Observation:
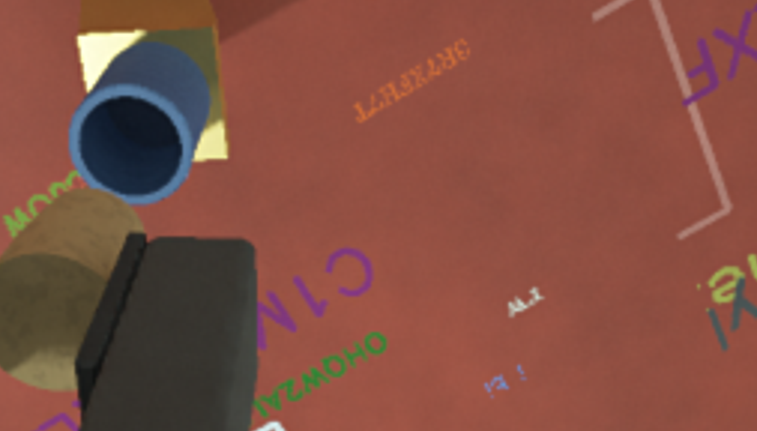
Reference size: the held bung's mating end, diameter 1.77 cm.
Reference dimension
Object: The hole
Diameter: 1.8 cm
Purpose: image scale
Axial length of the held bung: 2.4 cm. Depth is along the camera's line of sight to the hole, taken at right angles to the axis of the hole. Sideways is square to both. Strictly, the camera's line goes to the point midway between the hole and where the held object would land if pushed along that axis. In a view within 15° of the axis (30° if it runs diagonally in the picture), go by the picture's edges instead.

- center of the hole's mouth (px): [130, 147]
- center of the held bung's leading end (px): [93, 237]
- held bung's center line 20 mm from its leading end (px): [59, 306]
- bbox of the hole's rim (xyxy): [78, 96, 182, 196]
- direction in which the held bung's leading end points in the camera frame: [0.05, -0.54, 0.84]
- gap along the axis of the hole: 41.4 mm
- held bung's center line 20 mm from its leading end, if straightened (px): [59, 306]
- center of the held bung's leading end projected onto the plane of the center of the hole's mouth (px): [142, 135]
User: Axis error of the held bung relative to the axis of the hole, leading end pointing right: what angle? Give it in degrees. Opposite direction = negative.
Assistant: 0
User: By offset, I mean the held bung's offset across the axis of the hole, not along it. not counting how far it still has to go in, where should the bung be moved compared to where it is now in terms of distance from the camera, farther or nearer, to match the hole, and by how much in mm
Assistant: farther, 3.0 mm
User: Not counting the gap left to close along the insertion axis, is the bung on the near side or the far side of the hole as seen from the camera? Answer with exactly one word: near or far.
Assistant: near
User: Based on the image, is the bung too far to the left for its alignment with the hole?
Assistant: No
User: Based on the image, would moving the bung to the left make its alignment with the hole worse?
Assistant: No
